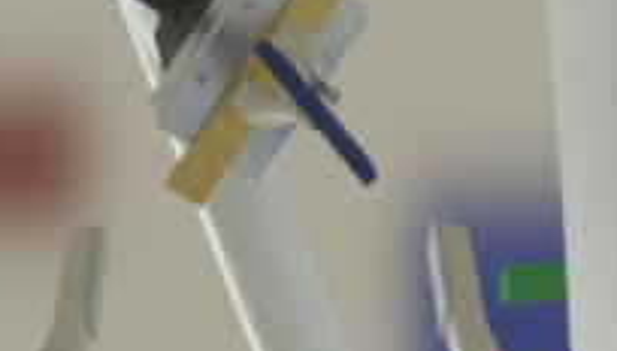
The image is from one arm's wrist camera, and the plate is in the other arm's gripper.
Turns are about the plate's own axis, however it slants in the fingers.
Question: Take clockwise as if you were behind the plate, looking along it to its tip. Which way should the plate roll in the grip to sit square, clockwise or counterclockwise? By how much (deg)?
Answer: 17° clockwise

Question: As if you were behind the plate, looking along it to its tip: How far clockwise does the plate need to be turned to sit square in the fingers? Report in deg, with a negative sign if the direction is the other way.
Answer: +17

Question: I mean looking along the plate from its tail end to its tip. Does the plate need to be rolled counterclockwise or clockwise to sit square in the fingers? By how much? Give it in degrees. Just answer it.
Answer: 17° clockwise

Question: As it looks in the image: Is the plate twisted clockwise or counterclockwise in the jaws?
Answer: Clockwise
